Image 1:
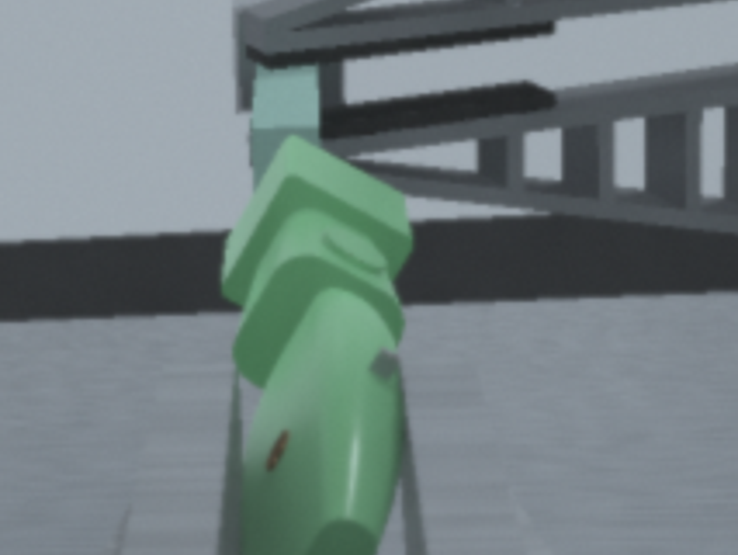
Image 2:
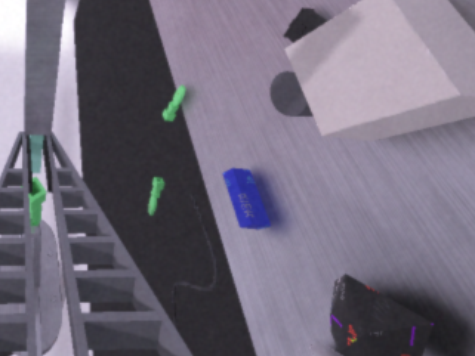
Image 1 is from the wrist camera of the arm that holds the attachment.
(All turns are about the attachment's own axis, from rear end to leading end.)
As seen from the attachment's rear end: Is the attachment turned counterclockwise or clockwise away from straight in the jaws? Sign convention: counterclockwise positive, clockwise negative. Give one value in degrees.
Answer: -31
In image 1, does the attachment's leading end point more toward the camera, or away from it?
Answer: Away
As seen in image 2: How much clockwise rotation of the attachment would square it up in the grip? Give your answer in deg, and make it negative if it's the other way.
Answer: 31
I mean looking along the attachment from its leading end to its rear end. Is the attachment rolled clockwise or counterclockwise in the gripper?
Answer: Counterclockwise
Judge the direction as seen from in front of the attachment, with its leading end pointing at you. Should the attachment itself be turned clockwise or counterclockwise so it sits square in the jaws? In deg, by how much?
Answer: Clockwise, 31 degrees
